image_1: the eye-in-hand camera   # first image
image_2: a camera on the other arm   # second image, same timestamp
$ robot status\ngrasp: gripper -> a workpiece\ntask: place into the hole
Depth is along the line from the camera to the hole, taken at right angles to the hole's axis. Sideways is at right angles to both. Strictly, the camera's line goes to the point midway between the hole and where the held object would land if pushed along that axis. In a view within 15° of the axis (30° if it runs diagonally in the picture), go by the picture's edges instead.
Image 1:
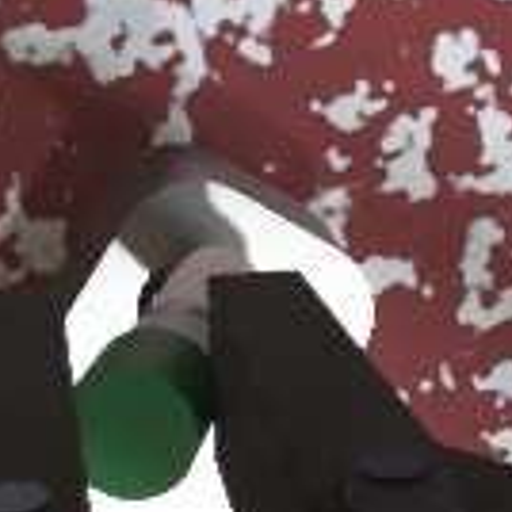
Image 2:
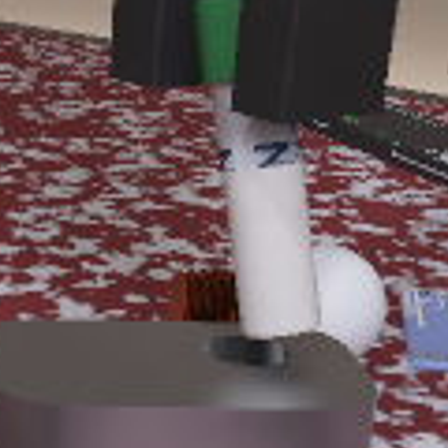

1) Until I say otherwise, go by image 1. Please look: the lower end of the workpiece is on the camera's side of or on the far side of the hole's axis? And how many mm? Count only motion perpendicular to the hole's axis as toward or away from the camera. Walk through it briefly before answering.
Image 1: tip at [219, 288], hole at [186, 307]
Image 2: tip at [282, 332], hole at [245, 350]
Let g be the gap along the axis, d the offset away from image 1's camera, and s the offset to the right in image 1
s ≈ 4.3 mm
In image 1 it looks -0.6 mm out along the axis: 0.32 g + 0.95 d - 0.03 s = -0.6
In image 2 it looks 2.9 mm out along the axis: 0.95 g - 0.3 d - 0.13 s = 2.9
Solving: g = 3.1 mm, d = -1.6 mm
=> camera's side, 1.6 mm
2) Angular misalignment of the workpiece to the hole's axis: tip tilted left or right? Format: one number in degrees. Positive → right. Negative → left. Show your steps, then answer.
Tip at [219, 288]
30 mm back along its center line: [162, 378]
If it were straight, that would be at [261, 379]
The difference has a component of 90.6 px left
At about 10.44 px/mm, that's 90.6 / 10.44 = 8.7 mm
Its back end leans asin(8.7 / 30) = 17° that way, so its tip points right
=> 17
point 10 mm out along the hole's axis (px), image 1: [196, 334]
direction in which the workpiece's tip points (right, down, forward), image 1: [0.21, -0.26, 0.94]
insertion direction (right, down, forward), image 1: [-0.10, -0.26, 0.96]
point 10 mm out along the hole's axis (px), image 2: [252, 278]
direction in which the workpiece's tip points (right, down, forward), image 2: [0.13, 0.99, 0.04]
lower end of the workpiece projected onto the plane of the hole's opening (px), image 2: [280, 354]
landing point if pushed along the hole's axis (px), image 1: [216, 280]
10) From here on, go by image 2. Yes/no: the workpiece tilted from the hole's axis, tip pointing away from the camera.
no
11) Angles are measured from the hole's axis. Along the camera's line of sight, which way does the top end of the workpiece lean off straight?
Away from the camera
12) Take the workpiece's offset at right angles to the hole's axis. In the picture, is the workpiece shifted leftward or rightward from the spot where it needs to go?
It's shifted rightward.
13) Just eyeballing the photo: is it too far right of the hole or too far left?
It's too far right.
